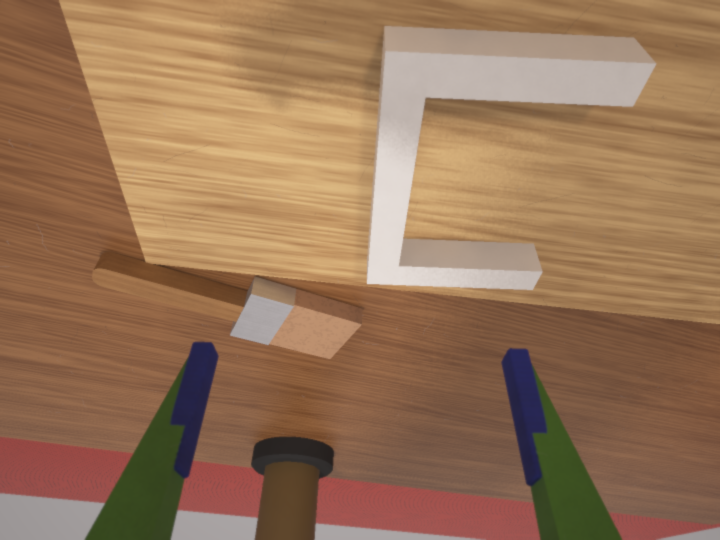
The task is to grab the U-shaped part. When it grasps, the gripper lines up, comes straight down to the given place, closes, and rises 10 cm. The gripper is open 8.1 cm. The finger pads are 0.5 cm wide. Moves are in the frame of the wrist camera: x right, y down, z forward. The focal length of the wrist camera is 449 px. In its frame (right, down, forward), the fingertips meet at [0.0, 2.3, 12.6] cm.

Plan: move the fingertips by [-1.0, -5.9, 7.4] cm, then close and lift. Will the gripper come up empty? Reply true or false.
false

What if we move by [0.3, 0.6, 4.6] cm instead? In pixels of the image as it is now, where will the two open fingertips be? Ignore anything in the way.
[261, 342] and [472, 346]

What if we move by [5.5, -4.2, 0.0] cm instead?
[409, 200] and [697, 206]

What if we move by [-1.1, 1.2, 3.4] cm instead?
[216, 364] and [442, 369]
